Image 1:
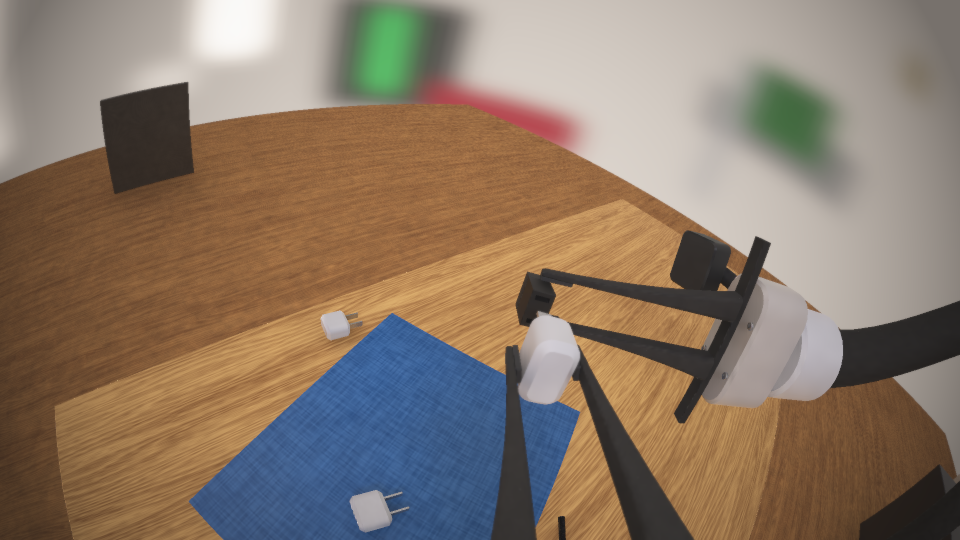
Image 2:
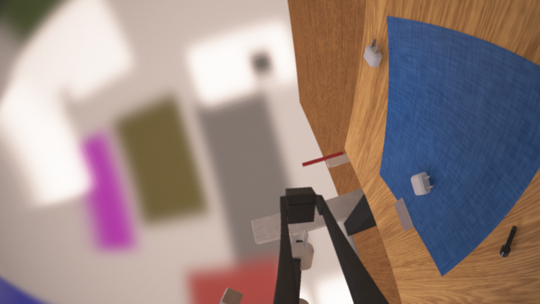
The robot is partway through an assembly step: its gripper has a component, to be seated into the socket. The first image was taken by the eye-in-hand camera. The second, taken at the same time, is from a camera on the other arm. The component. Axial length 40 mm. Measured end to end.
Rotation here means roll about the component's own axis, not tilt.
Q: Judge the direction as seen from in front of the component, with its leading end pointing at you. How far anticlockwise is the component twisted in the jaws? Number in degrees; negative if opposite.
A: 17
